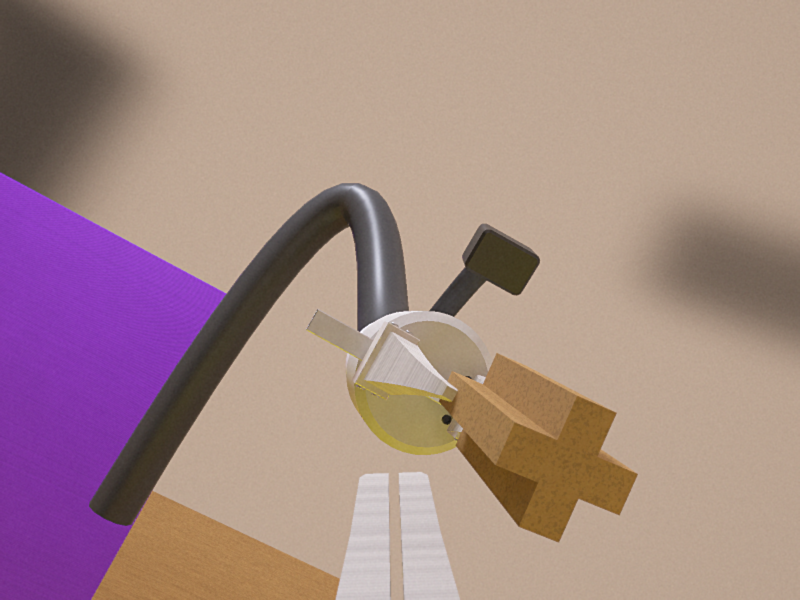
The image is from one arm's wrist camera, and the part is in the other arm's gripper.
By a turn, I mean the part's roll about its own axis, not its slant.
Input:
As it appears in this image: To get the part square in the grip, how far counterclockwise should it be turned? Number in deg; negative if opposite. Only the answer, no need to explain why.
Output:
-6
